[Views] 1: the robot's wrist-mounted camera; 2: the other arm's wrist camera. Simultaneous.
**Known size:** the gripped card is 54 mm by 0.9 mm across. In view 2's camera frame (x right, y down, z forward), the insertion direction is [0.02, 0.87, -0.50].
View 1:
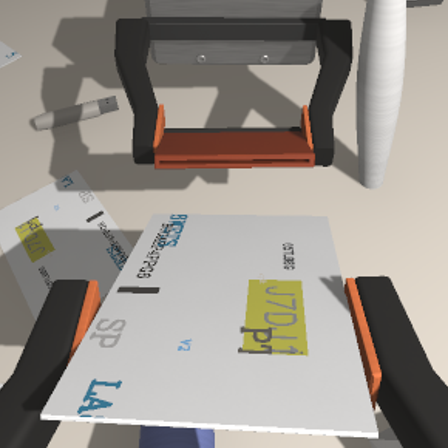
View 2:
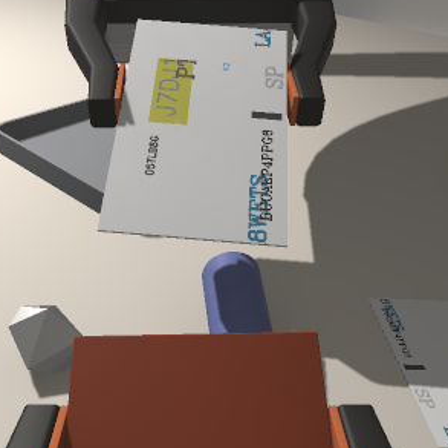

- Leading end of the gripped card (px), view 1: (238, 216)
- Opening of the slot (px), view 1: (234, 161)
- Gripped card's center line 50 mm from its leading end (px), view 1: (224, 303)
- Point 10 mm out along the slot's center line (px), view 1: (235, 169)
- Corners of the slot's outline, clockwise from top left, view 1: (161, 160), (307, 158), (307, 162), (161, 164)
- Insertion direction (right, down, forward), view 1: [0.00, -0.13, 0.99]
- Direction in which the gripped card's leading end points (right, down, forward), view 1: [0.10, -0.14, 0.98]
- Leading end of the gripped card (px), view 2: (192, 239)
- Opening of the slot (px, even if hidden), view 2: (196, 336)
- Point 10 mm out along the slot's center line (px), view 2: (195, 296)
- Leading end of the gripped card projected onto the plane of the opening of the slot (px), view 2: (194, 345)
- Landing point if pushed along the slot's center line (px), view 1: (235, 184)
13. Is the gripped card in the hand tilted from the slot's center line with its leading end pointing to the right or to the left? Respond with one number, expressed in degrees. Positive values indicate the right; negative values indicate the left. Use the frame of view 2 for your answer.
-6
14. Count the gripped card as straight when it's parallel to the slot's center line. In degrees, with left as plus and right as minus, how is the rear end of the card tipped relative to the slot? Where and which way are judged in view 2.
-6°
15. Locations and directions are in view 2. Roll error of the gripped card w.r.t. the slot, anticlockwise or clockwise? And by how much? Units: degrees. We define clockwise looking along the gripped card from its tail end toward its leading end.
Anticlockwise, 1°
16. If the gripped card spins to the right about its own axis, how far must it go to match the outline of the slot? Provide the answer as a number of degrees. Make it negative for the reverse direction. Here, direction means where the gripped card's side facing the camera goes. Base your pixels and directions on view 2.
-1
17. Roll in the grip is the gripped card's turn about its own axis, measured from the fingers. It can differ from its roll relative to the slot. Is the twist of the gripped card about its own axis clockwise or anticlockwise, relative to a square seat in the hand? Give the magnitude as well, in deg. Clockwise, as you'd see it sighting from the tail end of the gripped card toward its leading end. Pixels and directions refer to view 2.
Anticlockwise, 1°
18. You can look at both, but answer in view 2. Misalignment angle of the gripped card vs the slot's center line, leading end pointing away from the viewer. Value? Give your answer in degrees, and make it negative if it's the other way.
-1
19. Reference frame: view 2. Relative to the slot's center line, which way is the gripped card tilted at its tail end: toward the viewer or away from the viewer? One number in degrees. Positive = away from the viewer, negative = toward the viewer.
+1
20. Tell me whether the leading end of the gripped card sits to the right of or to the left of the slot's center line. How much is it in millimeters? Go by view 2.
Left, 0.6 mm
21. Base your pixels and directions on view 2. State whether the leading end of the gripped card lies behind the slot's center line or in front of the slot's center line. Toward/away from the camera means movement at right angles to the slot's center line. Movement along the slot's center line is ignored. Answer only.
Behind
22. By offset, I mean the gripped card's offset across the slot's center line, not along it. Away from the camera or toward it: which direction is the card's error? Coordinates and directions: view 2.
Away from the camera.
